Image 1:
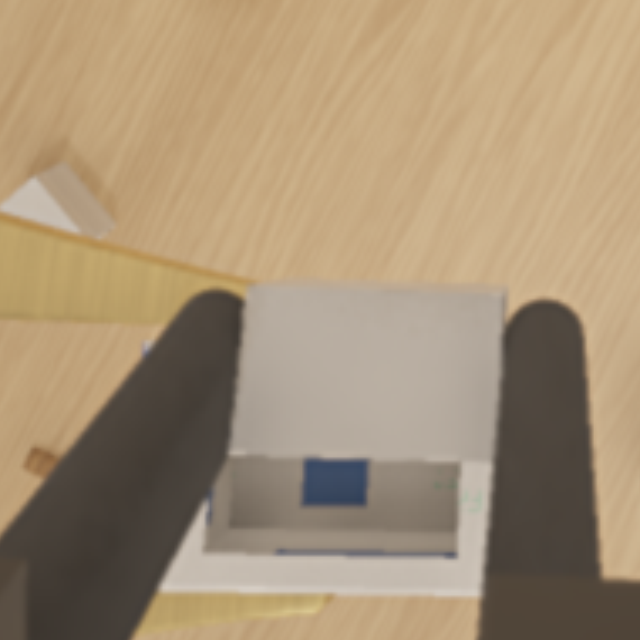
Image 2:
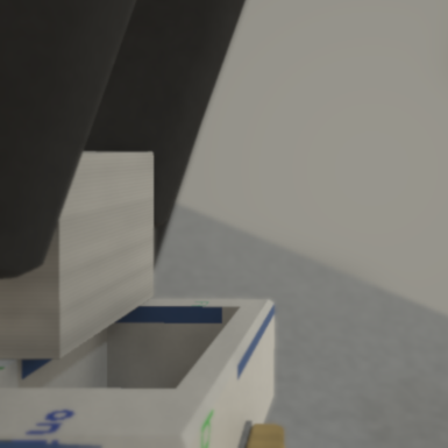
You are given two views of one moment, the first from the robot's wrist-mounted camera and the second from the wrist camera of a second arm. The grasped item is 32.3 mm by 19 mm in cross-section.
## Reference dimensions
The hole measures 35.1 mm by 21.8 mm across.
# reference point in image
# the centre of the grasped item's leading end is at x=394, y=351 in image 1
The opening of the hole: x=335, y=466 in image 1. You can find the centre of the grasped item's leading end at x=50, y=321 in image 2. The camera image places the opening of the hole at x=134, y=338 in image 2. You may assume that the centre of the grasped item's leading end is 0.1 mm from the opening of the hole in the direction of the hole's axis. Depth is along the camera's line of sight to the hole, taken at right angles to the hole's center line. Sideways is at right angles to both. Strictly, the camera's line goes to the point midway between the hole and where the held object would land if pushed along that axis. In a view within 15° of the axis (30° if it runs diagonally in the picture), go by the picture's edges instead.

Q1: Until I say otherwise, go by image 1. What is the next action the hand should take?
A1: Move the grasped item 0.0076 m left and 0.0148 m down in the image. Then slide it straight in.
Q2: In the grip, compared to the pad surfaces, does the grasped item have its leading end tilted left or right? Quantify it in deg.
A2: 0°
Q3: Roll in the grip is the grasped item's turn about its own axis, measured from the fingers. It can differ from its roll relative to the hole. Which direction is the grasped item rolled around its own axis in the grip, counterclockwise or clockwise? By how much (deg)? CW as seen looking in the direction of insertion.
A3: 0°
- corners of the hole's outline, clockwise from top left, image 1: x=219, y=379, x=463, y=383, x=457, y=558, x=202, y=554
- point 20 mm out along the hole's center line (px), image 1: x=307, y=499
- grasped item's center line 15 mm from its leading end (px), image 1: x=380, y=363
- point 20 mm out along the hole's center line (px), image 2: x=133, y=190
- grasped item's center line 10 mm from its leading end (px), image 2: x=49, y=253
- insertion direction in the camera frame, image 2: [-0.01, 1.00, 0.03]
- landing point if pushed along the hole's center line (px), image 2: x=50, y=322
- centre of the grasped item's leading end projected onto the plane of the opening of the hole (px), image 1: x=394, y=351
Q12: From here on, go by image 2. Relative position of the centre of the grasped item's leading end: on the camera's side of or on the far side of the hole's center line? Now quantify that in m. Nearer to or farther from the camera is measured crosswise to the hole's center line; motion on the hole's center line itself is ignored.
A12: far side, 0.0127 m
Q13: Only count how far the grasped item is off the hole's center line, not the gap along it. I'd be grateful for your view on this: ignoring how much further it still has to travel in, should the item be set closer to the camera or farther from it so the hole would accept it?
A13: closer
